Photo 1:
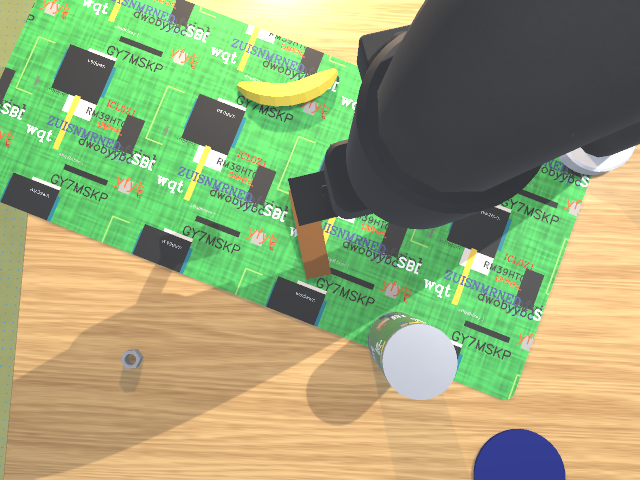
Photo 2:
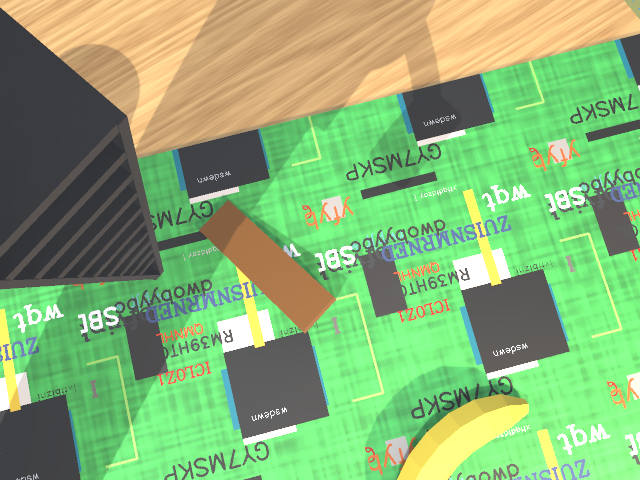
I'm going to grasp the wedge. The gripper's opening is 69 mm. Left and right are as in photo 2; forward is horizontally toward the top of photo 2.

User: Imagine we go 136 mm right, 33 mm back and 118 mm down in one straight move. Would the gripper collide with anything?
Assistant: No.
